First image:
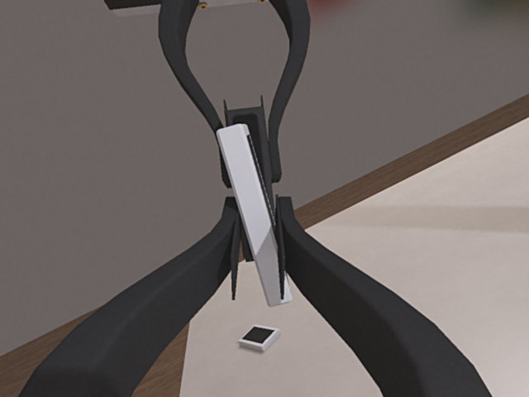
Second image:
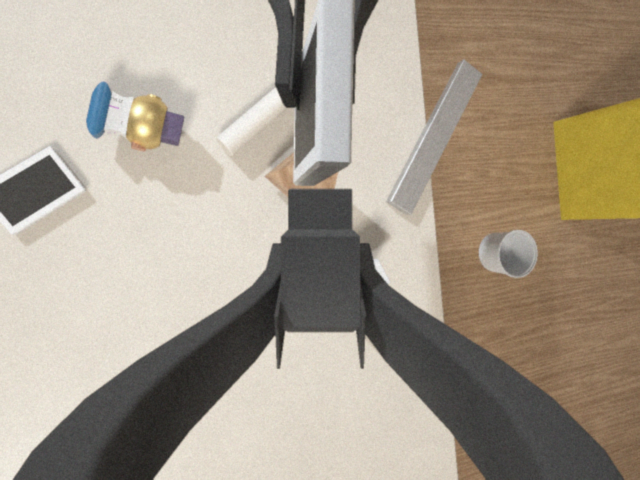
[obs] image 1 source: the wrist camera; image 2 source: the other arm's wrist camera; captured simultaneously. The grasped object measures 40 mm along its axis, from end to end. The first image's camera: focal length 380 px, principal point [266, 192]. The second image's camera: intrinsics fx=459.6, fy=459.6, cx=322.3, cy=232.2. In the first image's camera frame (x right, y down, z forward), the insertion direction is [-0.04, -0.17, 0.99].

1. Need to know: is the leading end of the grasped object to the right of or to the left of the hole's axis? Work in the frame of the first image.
Right
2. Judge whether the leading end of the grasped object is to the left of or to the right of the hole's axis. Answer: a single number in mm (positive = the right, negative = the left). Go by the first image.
+1.6
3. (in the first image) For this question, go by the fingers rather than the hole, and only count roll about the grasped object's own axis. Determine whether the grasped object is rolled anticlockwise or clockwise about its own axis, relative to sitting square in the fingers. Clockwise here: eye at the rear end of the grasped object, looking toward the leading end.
Anticlockwise
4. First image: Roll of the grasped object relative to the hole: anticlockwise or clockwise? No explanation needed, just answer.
Anticlockwise
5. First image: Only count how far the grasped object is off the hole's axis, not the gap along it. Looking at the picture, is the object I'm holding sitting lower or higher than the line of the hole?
lower
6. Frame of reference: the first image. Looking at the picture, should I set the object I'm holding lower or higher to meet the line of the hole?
higher
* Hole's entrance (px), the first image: [252, 188]
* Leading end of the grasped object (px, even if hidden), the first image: [256, 196]
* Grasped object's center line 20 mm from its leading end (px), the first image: [256, 206]
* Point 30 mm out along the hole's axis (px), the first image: [252, 201]
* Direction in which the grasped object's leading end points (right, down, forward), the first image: [-0.02, -0.18, 0.98]
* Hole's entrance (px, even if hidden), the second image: [321, 196]
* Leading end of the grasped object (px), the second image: [316, 178]
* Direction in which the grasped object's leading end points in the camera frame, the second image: [-0.02, 1.00, 0.02]
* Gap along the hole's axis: 5.4 mm
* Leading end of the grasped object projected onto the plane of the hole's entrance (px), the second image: [316, 196]
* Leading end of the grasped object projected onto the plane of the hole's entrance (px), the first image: [256, 194]
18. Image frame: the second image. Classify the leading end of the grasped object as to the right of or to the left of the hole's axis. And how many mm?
1.3 mm left
